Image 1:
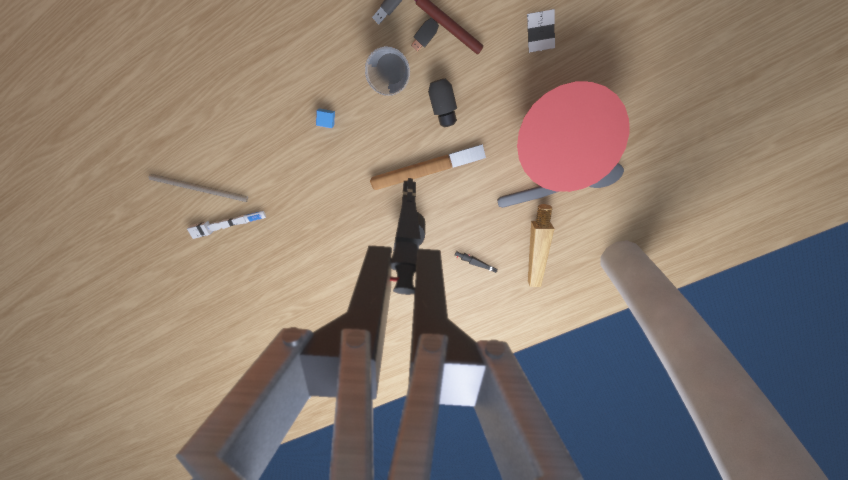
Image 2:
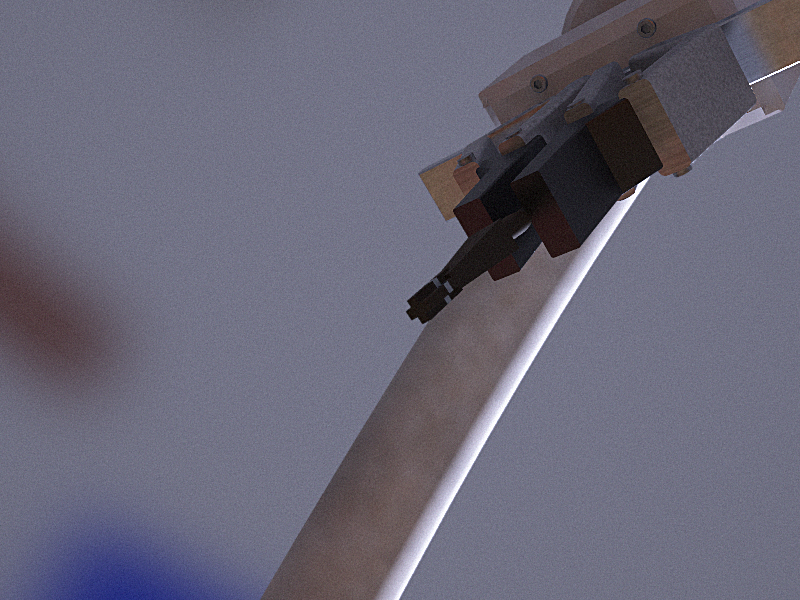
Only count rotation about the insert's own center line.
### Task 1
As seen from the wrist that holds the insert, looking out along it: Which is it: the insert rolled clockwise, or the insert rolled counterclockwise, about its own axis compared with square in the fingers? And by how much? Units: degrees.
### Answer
6° clockwise
